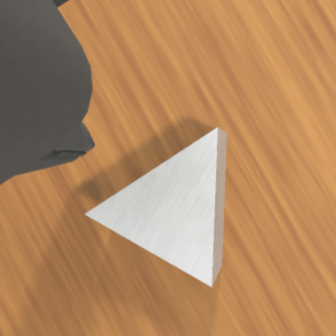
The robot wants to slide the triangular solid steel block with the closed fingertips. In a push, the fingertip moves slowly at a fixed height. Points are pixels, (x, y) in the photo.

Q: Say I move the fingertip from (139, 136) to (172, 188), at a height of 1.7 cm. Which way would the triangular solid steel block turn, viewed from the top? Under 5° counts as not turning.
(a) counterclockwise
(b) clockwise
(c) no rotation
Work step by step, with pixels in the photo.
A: In the photo, it goes mostly down.
The center of mass is at (180, 204).
The push's line passes through the center of mass.
Pushing down, through the center of mass, slides it with almost no turn.
Answer: c
